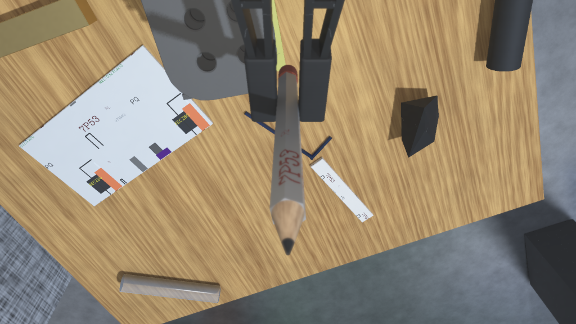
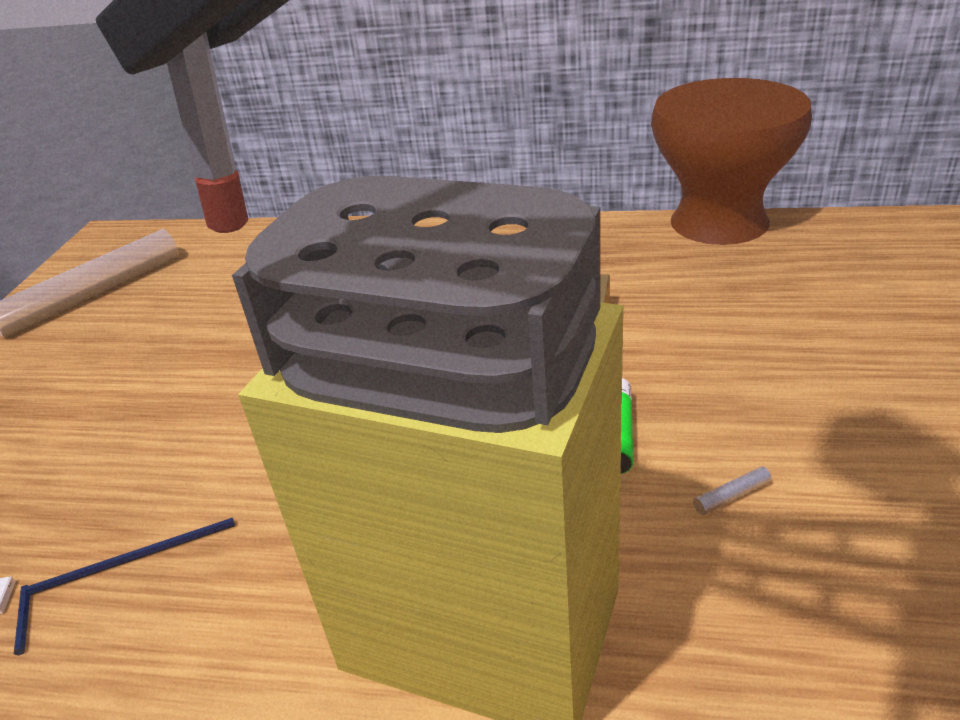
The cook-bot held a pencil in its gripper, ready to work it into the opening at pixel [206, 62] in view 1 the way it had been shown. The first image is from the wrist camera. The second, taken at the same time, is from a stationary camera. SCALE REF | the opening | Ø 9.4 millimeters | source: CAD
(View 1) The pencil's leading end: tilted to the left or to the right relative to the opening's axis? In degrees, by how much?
right, 3.6 degrees

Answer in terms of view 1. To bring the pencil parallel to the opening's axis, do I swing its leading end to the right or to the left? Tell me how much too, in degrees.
left, 3.6 degrees

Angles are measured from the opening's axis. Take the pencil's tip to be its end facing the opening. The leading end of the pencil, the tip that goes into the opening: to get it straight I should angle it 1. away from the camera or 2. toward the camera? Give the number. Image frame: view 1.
2

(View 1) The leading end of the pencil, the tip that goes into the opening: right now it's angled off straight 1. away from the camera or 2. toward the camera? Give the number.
1
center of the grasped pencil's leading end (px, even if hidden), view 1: (287,73)
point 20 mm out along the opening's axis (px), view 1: (200,76)
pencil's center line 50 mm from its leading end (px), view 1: (287,114)
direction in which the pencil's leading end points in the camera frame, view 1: [0.00, -0.48, 0.88]
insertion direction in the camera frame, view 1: [-0.06, -0.52, 0.85]
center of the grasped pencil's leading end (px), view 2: (228,225)
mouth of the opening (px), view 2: (357,210)
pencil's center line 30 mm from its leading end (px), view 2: (194,82)
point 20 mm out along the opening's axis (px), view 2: (341,134)
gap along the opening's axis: 15.0 mm
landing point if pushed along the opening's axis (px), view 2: (247,285)
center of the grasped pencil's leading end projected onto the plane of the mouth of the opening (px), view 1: (286,63)

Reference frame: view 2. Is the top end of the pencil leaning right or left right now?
Right

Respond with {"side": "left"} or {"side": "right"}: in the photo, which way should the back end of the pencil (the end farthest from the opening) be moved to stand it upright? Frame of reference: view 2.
{"side": "left"}

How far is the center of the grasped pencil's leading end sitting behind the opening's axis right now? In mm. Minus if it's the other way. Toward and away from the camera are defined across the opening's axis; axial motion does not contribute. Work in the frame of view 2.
-25.8
